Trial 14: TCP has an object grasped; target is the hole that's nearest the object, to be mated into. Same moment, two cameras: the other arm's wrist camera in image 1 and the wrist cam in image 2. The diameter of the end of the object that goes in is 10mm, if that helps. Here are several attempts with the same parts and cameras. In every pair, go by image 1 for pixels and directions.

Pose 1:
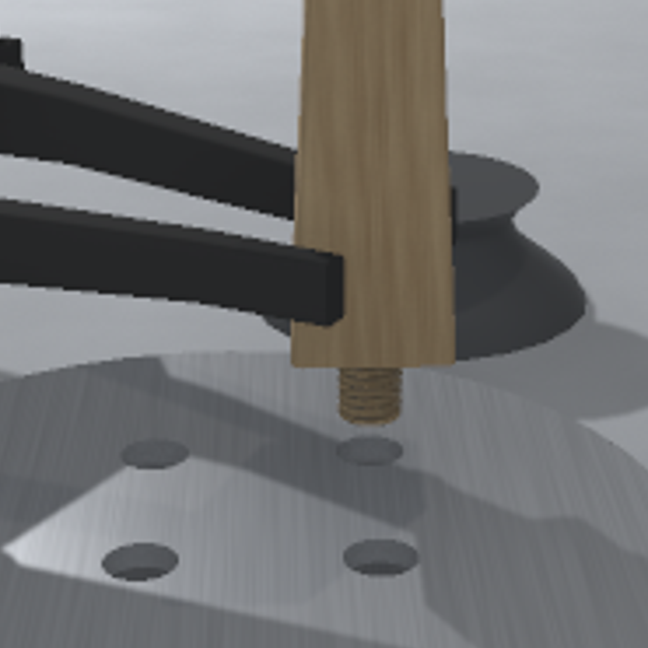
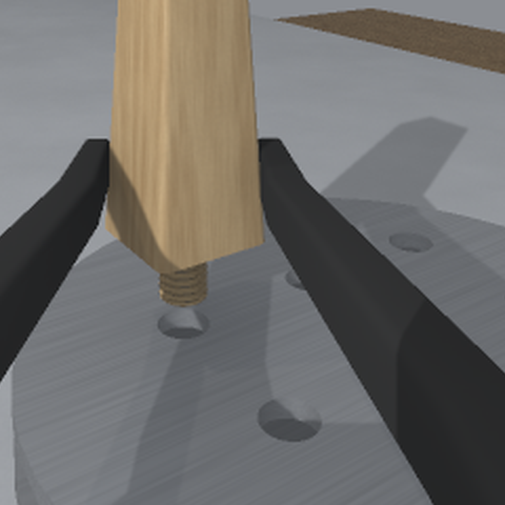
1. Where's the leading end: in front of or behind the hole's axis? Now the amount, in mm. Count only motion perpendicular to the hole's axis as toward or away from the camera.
0 mm
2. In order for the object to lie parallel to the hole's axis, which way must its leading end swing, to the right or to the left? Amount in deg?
0°
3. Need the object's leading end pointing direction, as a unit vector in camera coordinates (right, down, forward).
[0.00, 0.88, 0.48]
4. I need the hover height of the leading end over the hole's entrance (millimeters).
6

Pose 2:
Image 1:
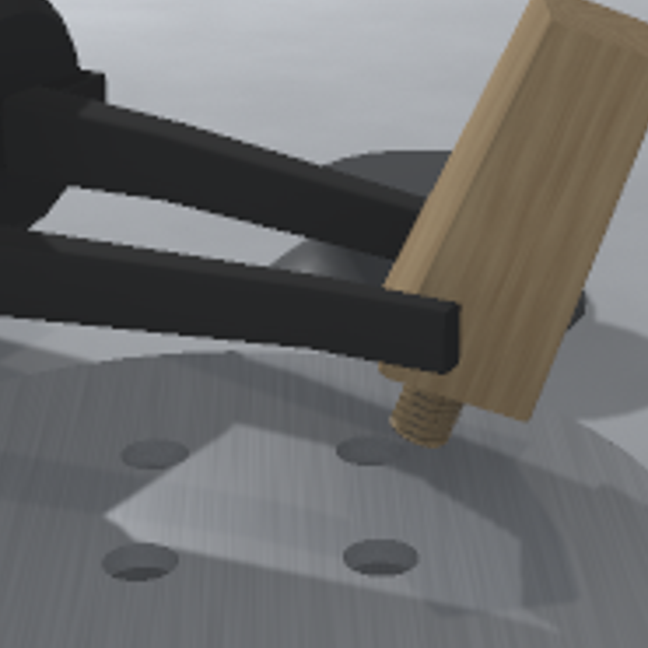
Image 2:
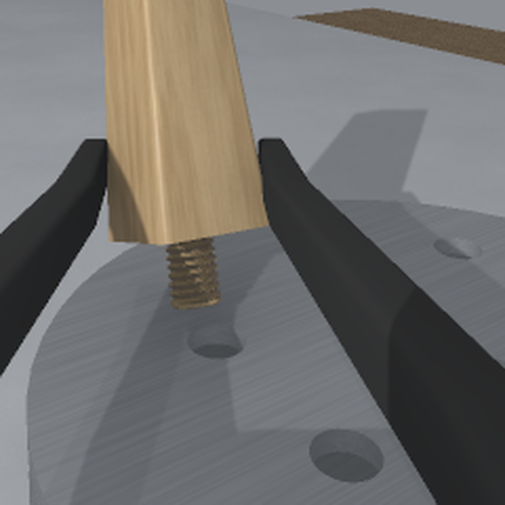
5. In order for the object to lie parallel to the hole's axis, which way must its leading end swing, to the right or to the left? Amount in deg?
21° right
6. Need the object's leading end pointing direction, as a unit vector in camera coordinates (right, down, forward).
[-0.35, 0.78, 0.51]
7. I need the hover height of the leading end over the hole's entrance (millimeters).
4

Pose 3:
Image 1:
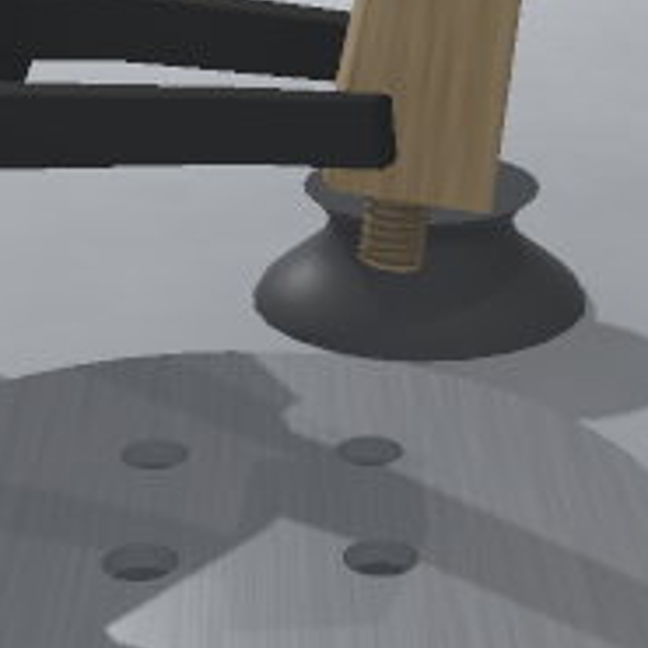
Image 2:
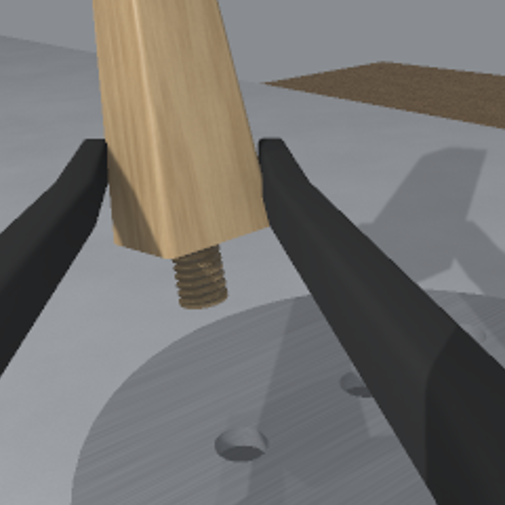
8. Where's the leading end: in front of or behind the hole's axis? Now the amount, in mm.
5 mm behind
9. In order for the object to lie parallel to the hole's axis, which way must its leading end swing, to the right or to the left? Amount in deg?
9° right
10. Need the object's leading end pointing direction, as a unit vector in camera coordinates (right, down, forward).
[-0.16, 0.88, 0.45]
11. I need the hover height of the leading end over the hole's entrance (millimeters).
29

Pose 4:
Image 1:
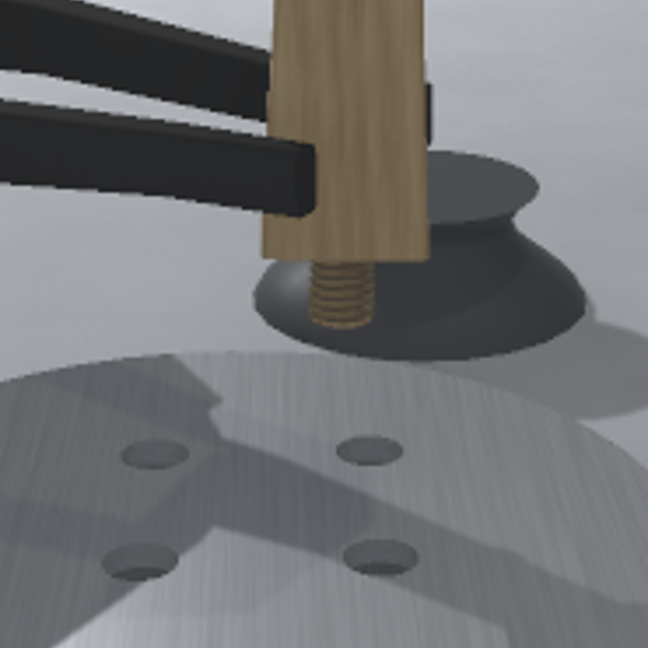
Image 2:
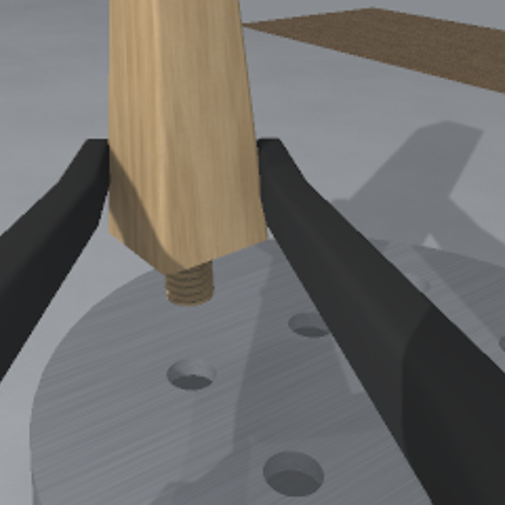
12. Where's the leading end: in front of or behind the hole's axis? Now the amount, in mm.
3 mm behind
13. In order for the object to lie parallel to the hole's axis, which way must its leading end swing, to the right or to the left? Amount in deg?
1° right
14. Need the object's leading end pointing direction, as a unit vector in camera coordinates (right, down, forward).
[-0.02, 0.90, 0.44]
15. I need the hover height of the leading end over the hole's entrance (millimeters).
21

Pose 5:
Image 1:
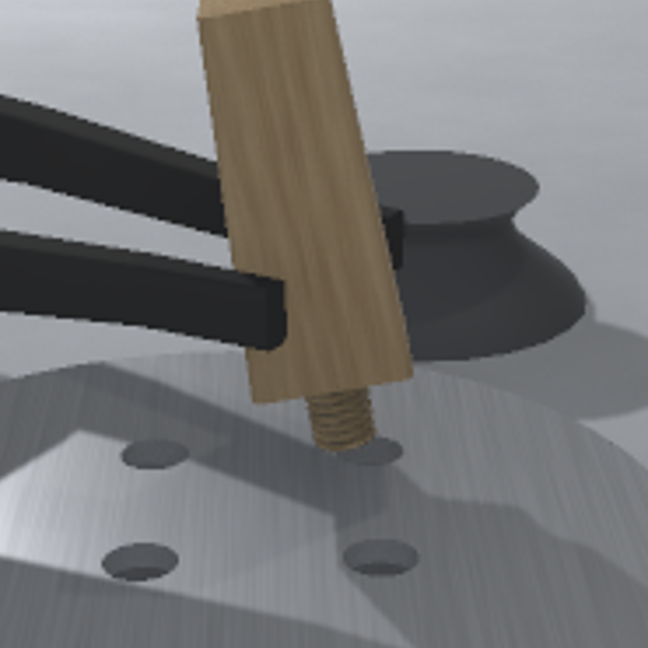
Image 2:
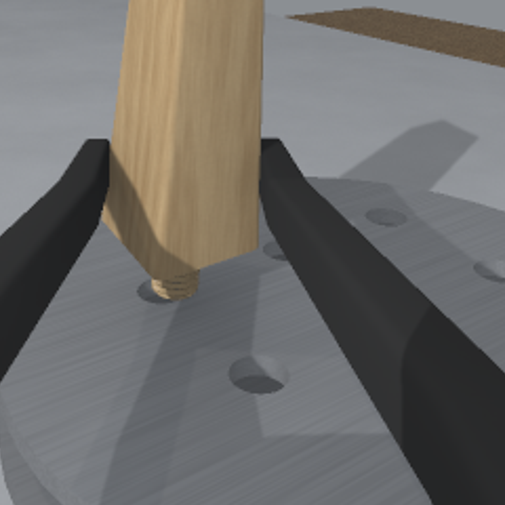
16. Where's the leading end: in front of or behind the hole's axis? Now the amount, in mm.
1 mm in front
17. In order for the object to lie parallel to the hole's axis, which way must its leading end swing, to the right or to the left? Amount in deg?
10° left
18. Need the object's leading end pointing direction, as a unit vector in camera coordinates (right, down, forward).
[0.17, 0.87, 0.46]
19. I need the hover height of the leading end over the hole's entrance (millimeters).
3

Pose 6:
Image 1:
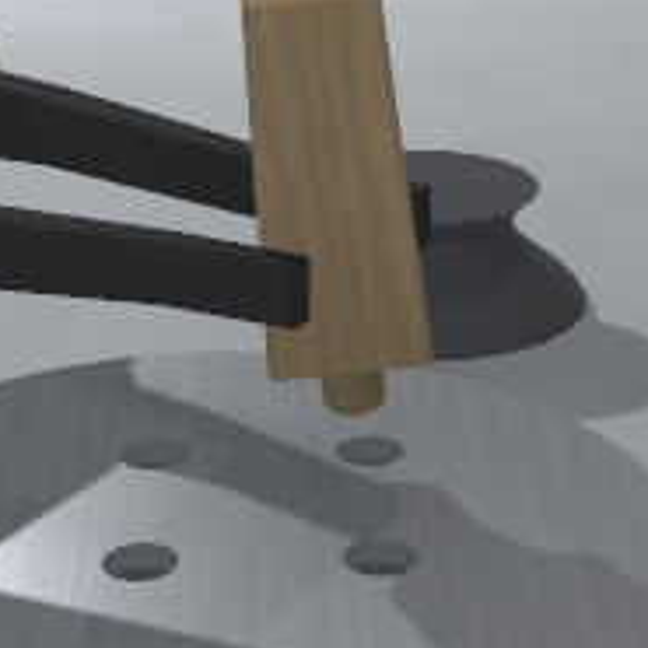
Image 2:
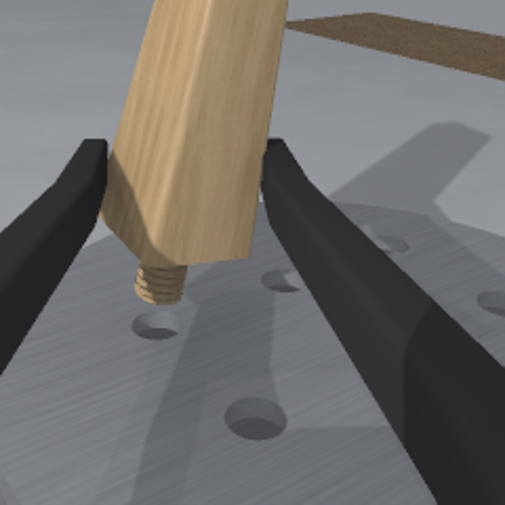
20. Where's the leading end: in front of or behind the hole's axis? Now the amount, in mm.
1 mm behind
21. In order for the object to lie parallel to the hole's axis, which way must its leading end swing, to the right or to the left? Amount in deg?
5° left
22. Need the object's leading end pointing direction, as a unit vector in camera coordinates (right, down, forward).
[0.09, 0.77, 0.63]
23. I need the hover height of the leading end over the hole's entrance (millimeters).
8
